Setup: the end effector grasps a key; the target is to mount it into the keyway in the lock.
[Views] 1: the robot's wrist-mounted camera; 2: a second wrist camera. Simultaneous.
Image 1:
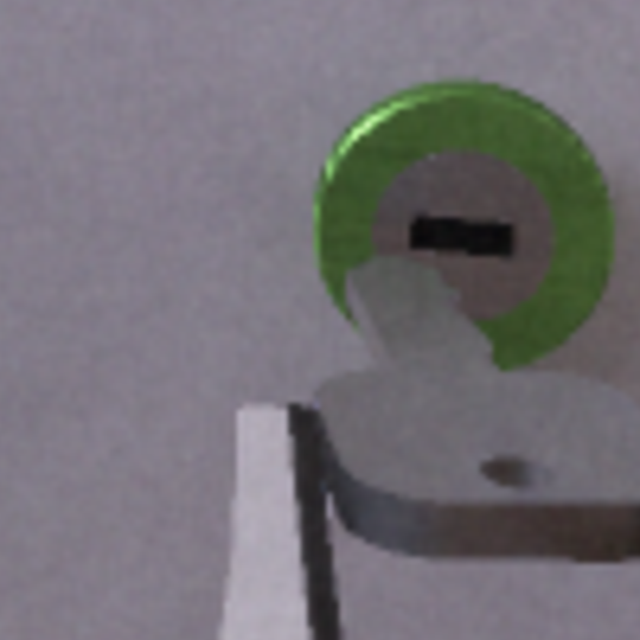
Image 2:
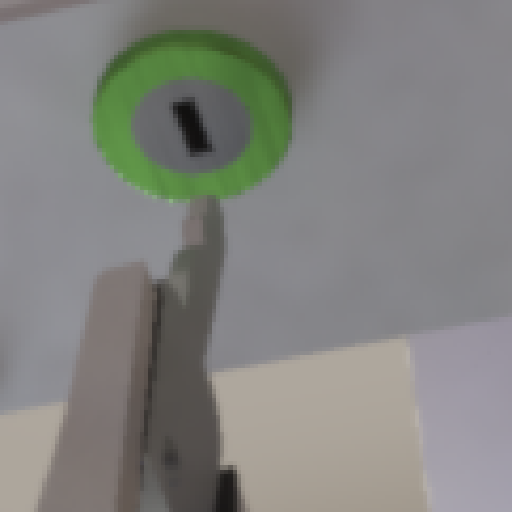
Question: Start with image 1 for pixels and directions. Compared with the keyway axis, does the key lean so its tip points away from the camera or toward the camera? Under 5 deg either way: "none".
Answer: none
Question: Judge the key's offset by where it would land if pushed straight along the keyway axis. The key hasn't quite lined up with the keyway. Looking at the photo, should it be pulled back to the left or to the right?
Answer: It should be pulled back to the right.
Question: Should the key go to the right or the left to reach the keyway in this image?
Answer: The right
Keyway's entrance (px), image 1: (462, 236)
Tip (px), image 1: (389, 272)
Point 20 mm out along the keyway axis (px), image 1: (475, 345)
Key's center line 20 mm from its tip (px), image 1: (448, 379)
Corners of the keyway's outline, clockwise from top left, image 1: (411, 214), (516, 223), (513, 258), (409, 248)
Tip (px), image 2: (210, 206)
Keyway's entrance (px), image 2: (191, 127)
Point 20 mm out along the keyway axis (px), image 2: (183, 260)
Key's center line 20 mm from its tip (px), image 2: (183, 328)
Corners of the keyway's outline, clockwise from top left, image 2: (169, 103), (193, 97), (213, 151), (190, 156)
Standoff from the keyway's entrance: 7 mm
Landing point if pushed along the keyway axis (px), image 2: (212, 163)
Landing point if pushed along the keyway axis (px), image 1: (388, 238)
